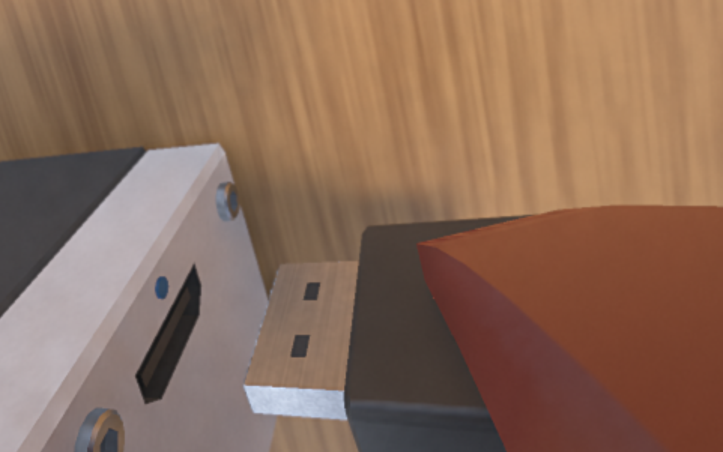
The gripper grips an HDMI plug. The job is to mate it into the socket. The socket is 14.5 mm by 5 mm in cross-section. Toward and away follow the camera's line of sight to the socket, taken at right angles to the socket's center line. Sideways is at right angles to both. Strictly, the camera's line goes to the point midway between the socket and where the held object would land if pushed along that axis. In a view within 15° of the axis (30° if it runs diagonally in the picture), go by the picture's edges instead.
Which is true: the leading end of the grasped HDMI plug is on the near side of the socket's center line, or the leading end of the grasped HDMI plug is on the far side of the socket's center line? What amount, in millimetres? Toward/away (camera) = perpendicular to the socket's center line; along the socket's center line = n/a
0 mm
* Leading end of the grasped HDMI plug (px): (269, 337)
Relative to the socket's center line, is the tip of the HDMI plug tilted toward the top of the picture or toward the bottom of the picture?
Down
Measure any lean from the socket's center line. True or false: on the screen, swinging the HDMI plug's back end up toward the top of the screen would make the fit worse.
True
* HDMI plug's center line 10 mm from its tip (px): (378, 339)
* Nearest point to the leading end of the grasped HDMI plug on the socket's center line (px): (268, 338)
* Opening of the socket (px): (175, 333)
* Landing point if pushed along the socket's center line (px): (175, 332)
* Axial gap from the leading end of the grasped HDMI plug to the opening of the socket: 10 mm
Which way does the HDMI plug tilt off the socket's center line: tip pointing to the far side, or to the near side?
Far side
